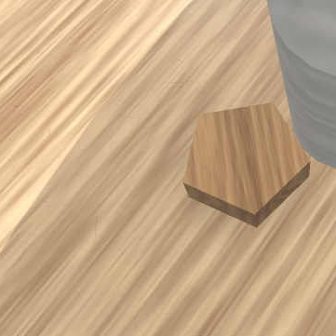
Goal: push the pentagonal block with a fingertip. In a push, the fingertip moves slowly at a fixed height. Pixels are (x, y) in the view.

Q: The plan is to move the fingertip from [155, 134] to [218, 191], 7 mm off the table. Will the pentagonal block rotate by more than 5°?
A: Yes
